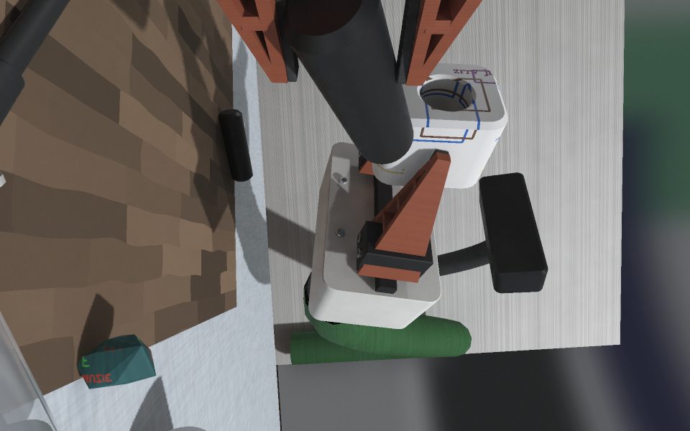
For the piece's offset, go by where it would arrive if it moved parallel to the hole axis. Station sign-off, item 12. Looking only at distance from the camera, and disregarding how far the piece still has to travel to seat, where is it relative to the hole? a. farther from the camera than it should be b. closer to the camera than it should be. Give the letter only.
b
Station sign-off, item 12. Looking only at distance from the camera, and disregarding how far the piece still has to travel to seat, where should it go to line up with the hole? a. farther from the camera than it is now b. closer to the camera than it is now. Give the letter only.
a
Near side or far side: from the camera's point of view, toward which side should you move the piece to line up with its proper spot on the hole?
Far side
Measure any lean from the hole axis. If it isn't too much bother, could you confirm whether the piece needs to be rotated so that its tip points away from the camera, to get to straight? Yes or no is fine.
No
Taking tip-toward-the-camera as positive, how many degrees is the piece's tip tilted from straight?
-25 degrees
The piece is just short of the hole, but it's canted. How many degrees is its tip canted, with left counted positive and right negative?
-12°
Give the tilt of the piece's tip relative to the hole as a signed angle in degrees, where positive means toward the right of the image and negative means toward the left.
+12°
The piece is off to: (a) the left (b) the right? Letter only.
a
